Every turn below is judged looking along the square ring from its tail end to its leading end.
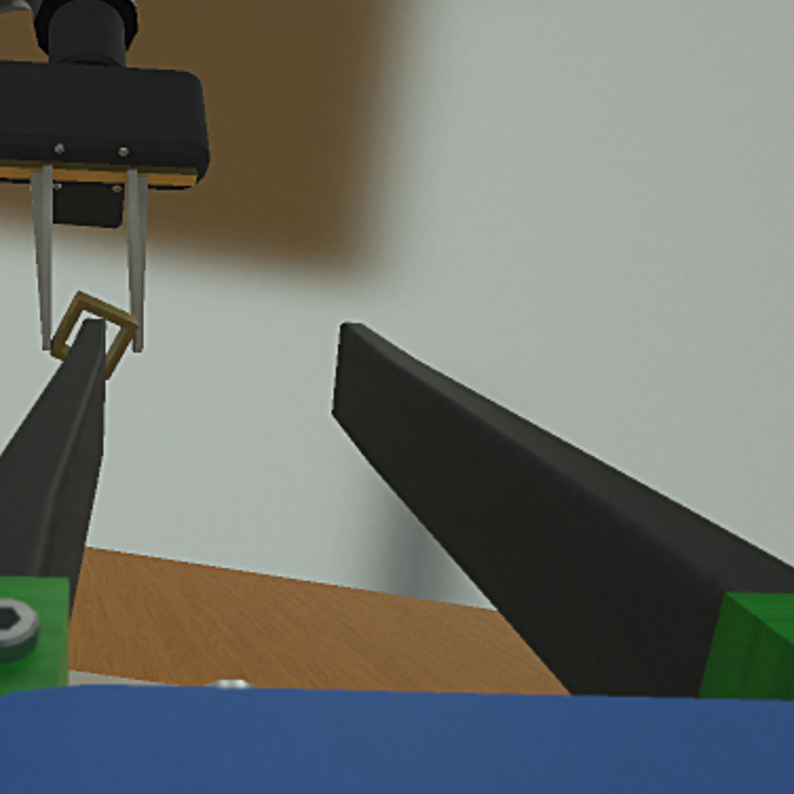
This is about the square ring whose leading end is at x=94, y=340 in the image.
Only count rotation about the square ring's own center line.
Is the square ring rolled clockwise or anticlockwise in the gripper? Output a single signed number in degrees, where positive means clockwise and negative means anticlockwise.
-24
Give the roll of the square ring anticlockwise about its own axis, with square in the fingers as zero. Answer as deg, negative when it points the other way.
+24
